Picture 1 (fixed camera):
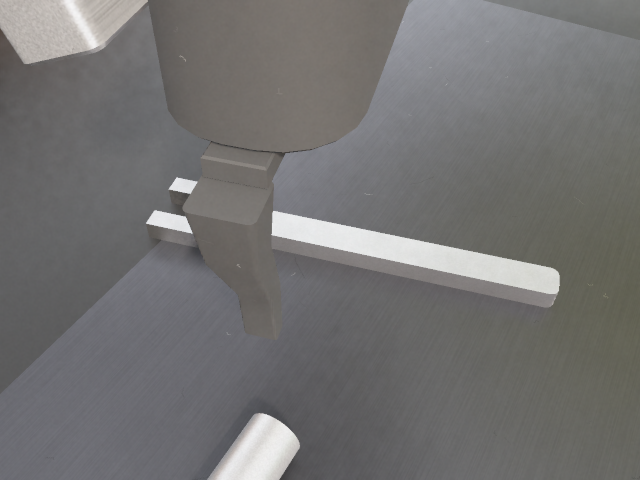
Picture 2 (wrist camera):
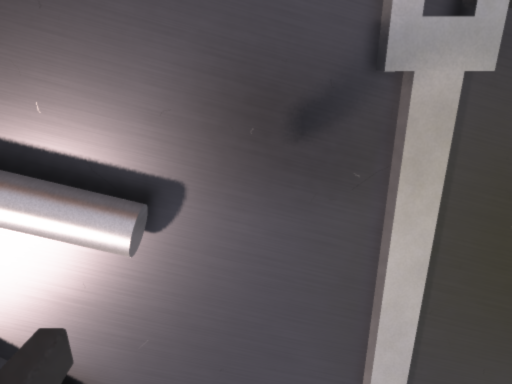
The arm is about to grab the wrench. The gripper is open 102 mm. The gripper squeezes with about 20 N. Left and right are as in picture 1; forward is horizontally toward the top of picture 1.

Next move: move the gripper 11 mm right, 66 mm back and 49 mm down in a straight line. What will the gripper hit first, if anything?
Nothing
